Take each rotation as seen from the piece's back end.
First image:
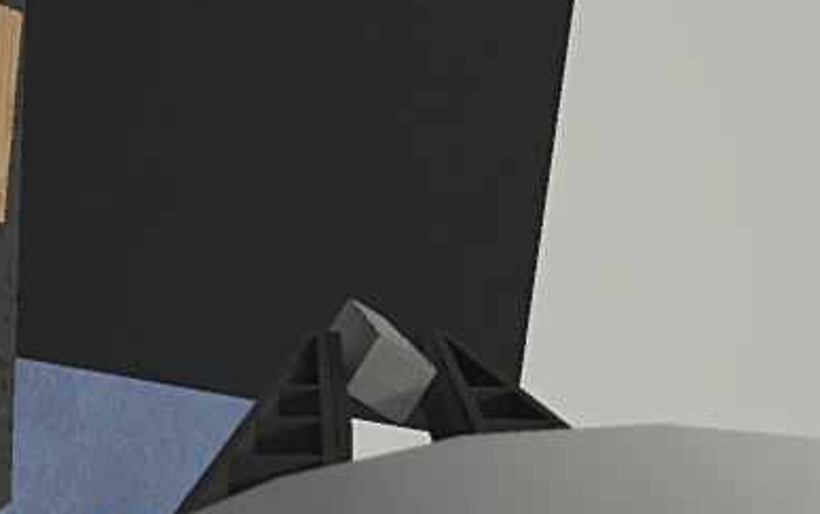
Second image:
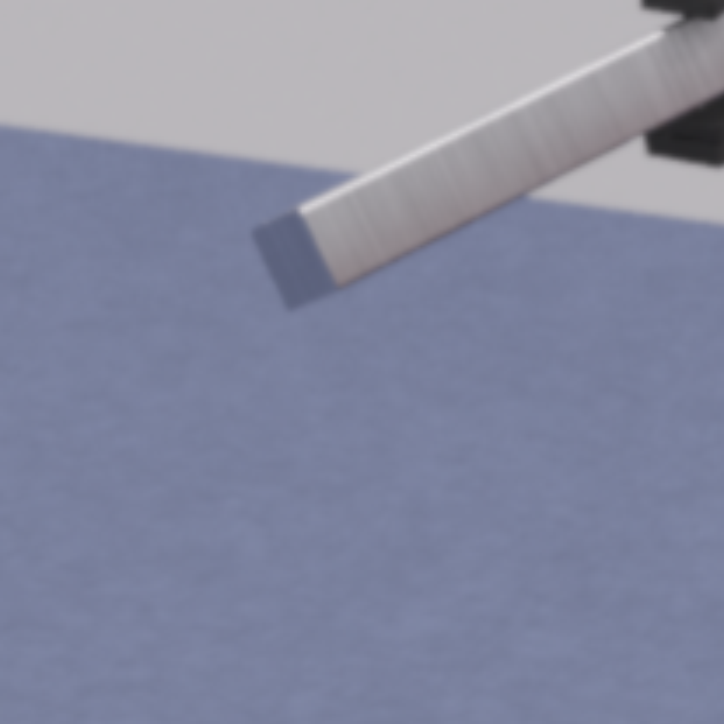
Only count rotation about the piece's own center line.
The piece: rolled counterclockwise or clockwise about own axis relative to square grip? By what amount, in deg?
31.4 degrees clockwise
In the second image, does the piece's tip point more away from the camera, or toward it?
Toward
